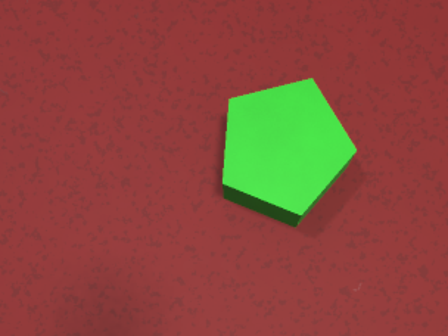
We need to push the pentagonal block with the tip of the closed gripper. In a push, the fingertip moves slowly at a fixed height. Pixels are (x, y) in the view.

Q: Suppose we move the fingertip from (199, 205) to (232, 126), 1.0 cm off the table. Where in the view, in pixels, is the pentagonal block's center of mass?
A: (282, 154)

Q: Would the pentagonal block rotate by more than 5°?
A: Yes.
